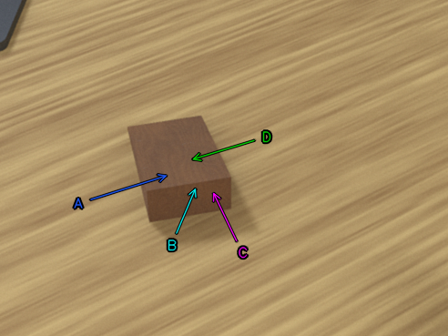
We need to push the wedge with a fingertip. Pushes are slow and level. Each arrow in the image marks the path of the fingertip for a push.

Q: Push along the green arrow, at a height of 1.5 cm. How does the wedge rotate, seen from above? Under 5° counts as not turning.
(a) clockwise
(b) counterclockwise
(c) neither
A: c
